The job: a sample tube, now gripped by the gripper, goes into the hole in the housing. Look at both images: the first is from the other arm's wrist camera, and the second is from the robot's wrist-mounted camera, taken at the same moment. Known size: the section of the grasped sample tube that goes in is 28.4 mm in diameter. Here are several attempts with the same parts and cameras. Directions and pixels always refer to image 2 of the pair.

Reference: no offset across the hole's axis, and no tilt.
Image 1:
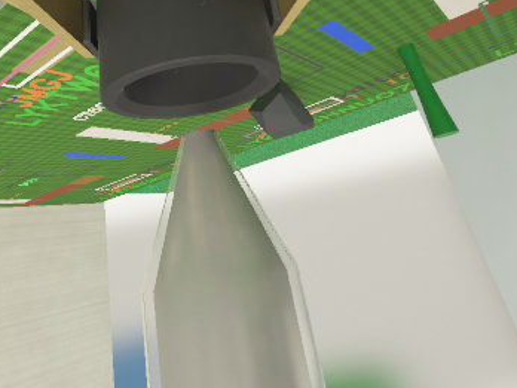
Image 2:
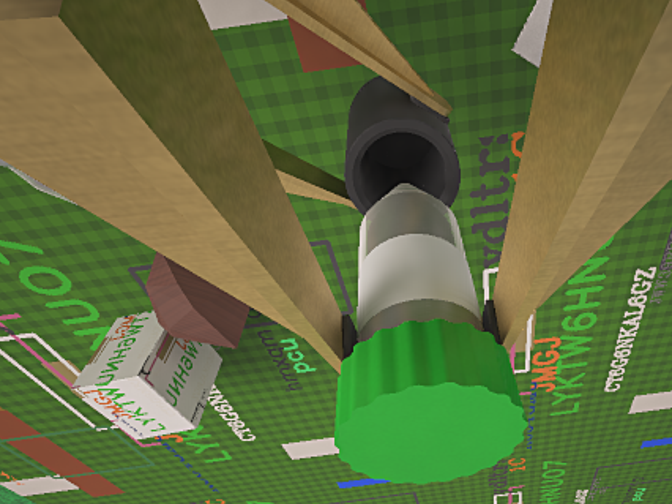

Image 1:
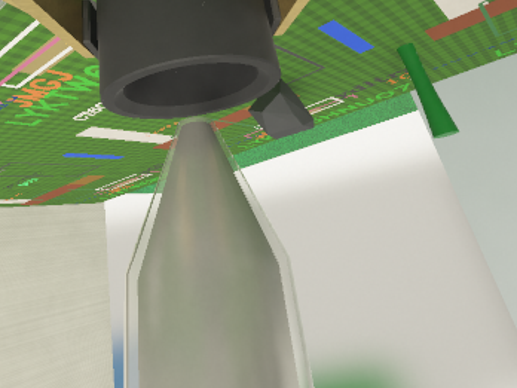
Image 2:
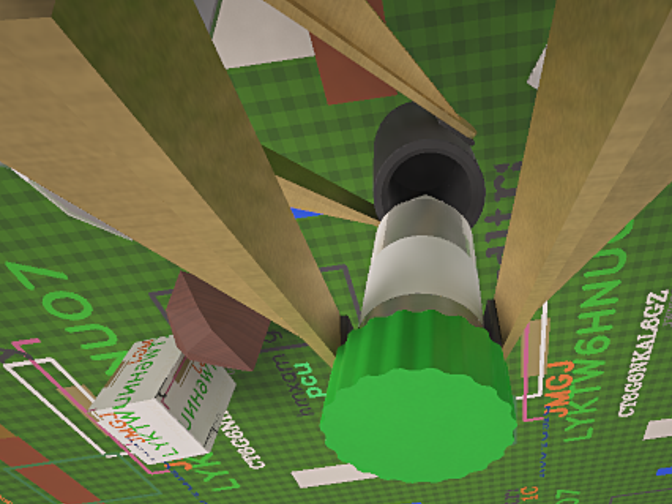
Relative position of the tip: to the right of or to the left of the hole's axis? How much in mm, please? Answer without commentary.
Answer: Left, 2 mm
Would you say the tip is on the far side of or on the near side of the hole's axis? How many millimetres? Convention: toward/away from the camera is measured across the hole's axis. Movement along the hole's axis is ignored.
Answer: Near side, 1 mm
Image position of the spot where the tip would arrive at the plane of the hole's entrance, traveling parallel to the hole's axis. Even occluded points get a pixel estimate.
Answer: [424, 196]

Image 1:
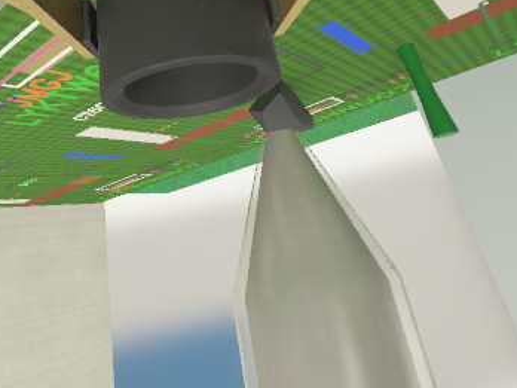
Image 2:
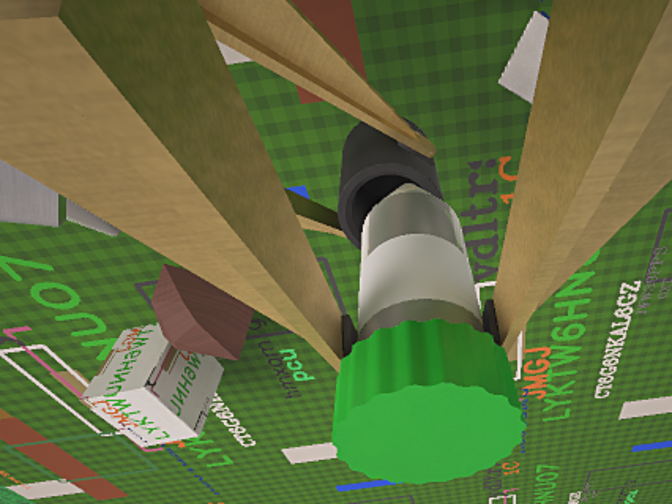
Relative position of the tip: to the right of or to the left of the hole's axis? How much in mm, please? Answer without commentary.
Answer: Right, 6 mm
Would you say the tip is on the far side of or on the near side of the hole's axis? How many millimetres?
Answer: Near side, 15 mm
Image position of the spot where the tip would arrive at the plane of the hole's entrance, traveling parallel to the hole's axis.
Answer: [406, 176]

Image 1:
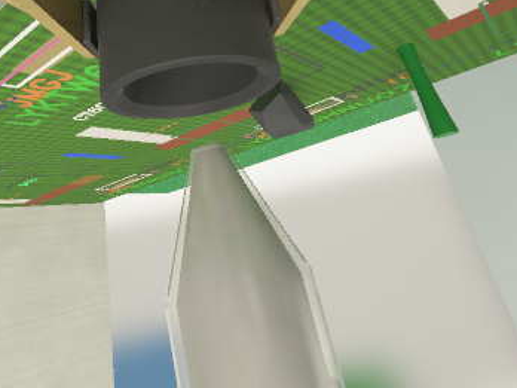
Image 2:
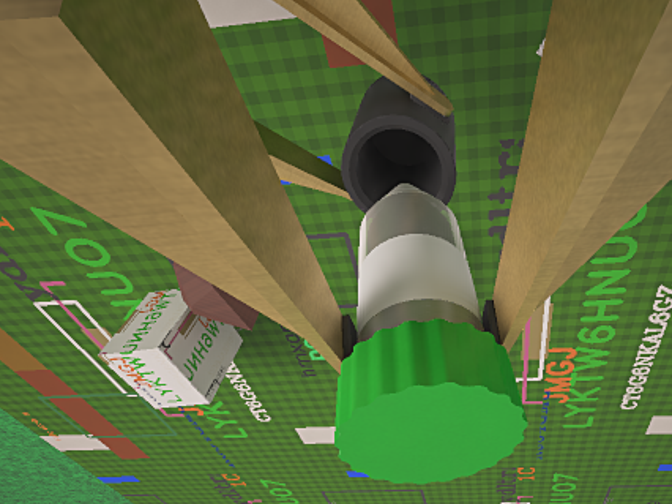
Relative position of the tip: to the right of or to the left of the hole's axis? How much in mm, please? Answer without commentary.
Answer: Right, 3 mm
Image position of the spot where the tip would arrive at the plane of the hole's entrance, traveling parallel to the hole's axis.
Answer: [407, 177]

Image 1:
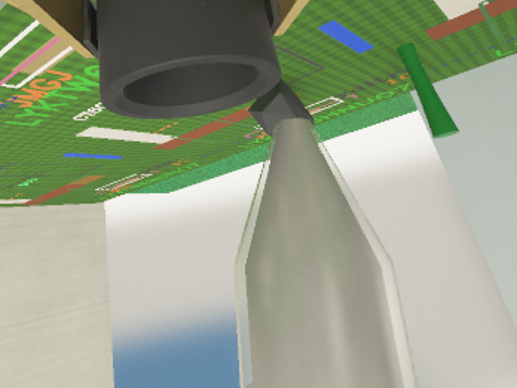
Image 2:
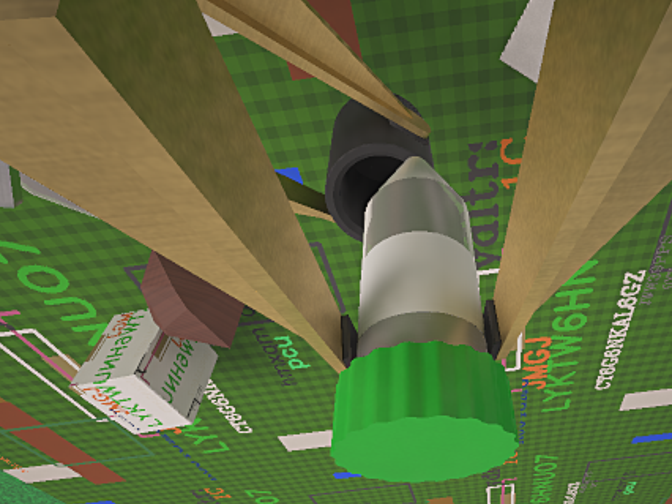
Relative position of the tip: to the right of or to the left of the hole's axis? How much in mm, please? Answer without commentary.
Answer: Right, 11 mm
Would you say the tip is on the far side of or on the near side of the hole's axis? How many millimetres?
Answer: Near side, 16 mm
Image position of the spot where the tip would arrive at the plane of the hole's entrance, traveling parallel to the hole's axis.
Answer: [413, 152]
